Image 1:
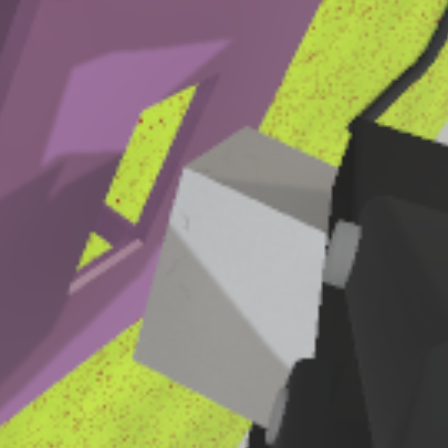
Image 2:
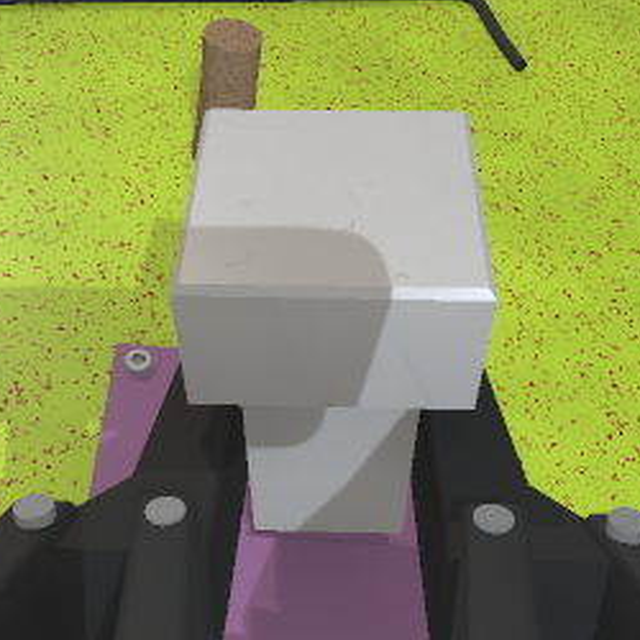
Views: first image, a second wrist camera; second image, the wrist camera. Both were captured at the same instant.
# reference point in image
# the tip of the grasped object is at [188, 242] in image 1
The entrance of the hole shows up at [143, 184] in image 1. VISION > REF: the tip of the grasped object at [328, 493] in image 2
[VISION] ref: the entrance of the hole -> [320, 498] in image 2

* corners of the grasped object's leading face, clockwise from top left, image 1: [184, 166], [246, 125], [193, 305], [132, 359]
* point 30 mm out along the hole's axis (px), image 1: [337, 320]
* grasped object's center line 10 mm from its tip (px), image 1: [261, 277]
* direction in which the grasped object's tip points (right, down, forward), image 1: [-0.89, -0.42, 0.17]
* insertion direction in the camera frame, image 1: [-0.81, -0.56, 0.13]
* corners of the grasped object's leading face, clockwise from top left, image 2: [260, 455], [398, 458], [402, 533], [254, 530]
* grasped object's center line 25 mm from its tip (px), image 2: [330, 411]
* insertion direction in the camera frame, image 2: [-0.15, 0.62, 0.77]
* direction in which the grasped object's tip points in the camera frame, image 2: [0.01, 0.66, 0.75]
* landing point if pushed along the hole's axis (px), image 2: [320, 519]
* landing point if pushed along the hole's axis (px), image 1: [123, 195]

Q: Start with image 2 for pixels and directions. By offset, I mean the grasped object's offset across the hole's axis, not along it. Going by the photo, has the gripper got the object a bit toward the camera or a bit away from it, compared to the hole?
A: A bit toward the camera, 4.5 mm.

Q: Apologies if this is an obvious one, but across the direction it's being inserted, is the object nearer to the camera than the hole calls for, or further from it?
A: nearer

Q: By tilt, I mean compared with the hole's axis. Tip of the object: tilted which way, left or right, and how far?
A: 9° to the right

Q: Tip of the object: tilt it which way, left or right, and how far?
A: 9° to the left
